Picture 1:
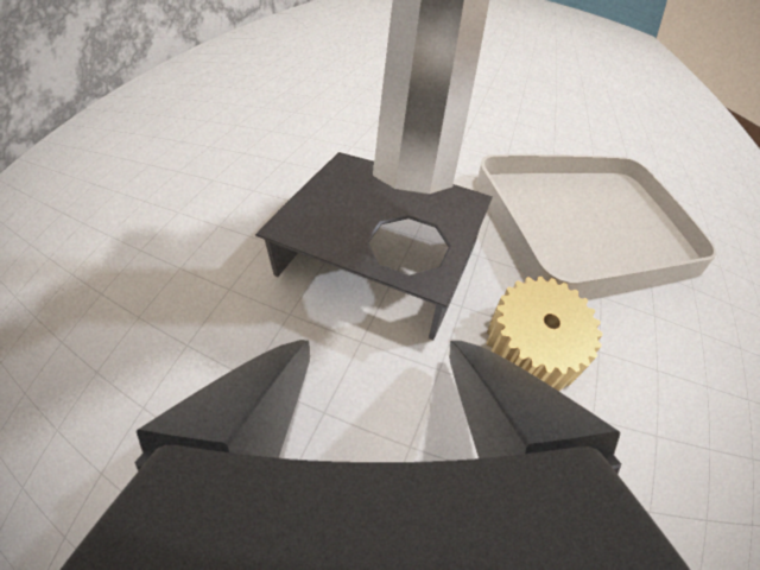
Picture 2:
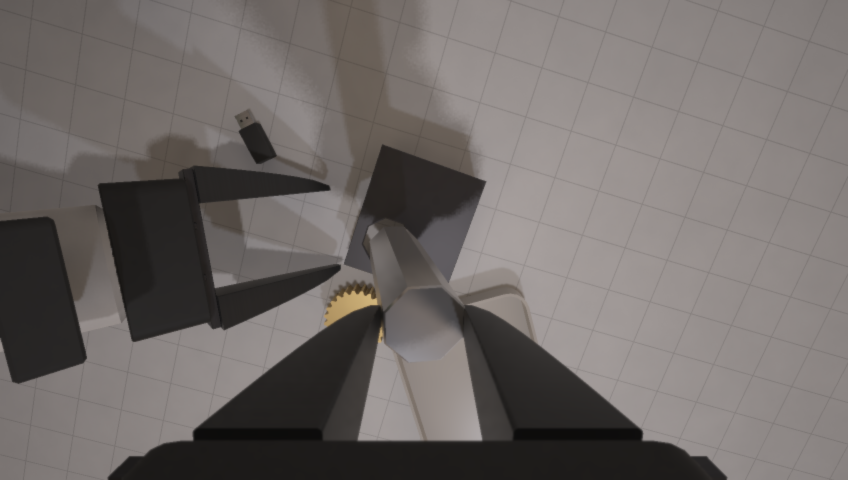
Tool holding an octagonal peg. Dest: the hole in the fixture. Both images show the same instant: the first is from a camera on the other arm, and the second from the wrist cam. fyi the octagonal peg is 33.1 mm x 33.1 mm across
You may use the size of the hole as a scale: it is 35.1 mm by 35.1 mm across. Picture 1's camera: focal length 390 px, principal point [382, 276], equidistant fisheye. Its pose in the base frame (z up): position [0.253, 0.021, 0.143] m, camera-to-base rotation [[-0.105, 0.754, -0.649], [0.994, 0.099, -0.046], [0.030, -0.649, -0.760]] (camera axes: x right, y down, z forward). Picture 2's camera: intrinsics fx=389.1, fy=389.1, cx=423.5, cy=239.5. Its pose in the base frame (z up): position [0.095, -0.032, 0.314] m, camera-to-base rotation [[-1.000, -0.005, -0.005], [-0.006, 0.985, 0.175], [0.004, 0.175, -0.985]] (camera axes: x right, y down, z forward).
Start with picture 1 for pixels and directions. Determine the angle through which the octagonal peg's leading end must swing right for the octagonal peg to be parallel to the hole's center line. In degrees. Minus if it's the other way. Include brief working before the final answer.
Leading end at [412, 175]
50 mm back along its center line: [431, 59]
If it were straight, that would be at [423, 63]
The difference has a component of 7.7 px right
At about 2.75 px/mm, that's 7.7 / 2.75 = 2.8 mm
Its back end leans asin(2.8 / 50) = 3° that way, so its leading end points left
Answer: 3
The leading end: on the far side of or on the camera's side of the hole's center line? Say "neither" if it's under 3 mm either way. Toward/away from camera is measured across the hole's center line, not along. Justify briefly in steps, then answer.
Leading end at [412, 175], hole at [408, 243]
Gap along the axis ≈ 33.0 mm
Pushed straight in, it lands at [407, 231]
Its miss has a component of 11.0 px away from the camera
Scale that way ≈ 1.45 px/mm
Offset = 11.0 / 1.45 = 7.6 mm
Answer: Far side
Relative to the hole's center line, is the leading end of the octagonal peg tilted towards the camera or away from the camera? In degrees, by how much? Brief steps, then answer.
If it were straight, the octagonal peg would be seen about 56° from end-on
It's seen about 66° from end-on
Its back end leans 66 - 56 = 10° away from the camera, so its leading end points towards the camera
Answer: Towards, 10°
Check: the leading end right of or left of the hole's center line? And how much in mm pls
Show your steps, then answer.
Leading end at [412, 175], hole at [408, 243]
Gap along the axis ≈ 33.0 mm
Pushed straight in, it lands at [407, 231]
Its miss has a component of 2.8 px left
Scale that way ≈ 2.11 px/mm
Offset = 2.8 / 2.11 = 1.3 mm
Answer: Left, 1.3 mm
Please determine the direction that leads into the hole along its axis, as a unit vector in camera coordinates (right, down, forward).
[-0.03, 0.65, 0.76]
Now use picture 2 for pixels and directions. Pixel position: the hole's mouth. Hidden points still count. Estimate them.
[387, 242]
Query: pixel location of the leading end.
[393, 249]
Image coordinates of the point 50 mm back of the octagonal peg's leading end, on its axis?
[402, 271]
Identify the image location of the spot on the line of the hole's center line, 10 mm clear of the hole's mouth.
[385, 245]
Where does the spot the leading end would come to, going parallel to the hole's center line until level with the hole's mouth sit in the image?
[396, 241]
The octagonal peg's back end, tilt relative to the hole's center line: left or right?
Right
